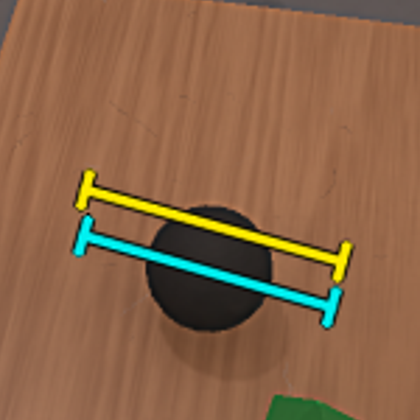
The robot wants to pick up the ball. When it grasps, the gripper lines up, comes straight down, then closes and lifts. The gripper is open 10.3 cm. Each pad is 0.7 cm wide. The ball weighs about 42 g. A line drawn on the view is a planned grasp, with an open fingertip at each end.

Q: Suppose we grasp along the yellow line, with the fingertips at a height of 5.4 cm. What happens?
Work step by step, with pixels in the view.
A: Open fingertips: (85, 189) and (342, 261)
Way in: clear.
Between the pads: nothing. They close 0.3 cm short of it.
Answer: The fingers miss it, and close on air.
